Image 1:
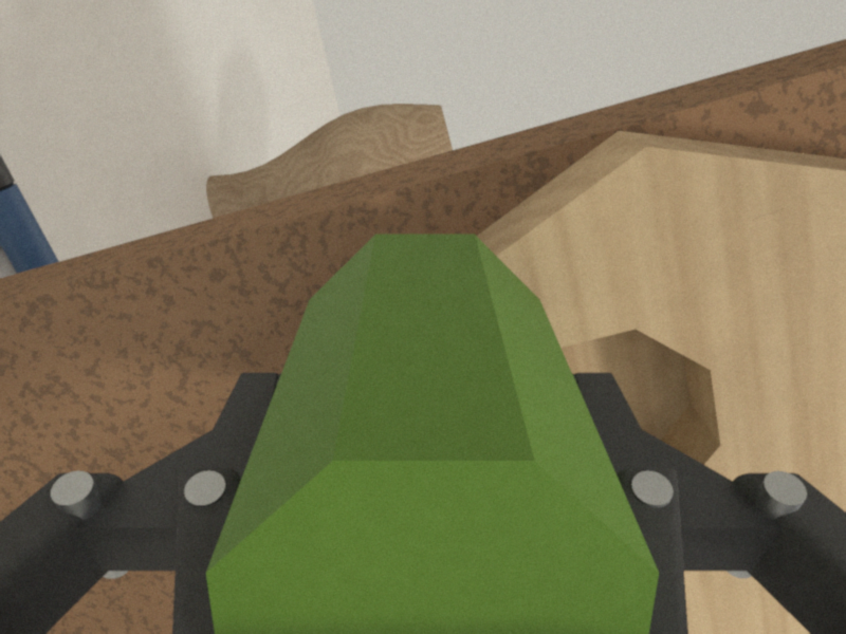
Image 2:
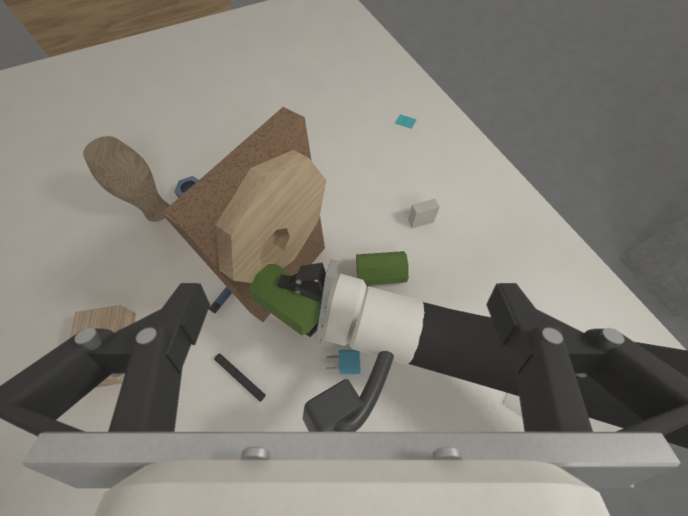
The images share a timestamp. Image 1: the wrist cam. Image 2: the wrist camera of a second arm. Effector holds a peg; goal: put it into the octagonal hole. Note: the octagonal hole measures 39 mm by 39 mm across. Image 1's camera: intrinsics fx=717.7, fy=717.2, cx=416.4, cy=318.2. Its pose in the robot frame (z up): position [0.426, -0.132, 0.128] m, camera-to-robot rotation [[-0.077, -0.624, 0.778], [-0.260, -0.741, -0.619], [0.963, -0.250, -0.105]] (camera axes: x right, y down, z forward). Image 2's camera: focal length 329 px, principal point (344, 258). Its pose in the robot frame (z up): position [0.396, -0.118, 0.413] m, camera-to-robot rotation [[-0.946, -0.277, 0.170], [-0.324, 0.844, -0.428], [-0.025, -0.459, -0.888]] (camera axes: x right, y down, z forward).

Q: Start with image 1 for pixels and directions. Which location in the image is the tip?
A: (424, 342)

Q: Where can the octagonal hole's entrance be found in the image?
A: (608, 433)

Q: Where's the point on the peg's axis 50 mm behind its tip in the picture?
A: (429, 537)

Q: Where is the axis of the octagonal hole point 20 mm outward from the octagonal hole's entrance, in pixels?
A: (639, 501)

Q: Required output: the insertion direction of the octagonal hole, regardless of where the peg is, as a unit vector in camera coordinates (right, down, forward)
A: [0.00, -0.39, 0.92]

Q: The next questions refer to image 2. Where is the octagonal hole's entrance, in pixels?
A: (275, 246)

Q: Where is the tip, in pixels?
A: (263, 280)

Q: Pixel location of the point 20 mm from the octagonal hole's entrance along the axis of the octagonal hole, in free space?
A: (291, 257)

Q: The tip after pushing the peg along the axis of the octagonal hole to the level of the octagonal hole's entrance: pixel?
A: (263, 280)

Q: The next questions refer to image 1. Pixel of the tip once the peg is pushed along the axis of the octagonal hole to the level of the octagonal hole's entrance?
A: (424, 340)

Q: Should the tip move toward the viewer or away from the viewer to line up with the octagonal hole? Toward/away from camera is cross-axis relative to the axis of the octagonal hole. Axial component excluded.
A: away

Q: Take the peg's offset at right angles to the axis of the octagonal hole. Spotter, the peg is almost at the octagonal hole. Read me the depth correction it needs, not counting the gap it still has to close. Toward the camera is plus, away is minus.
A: -27.7 mm
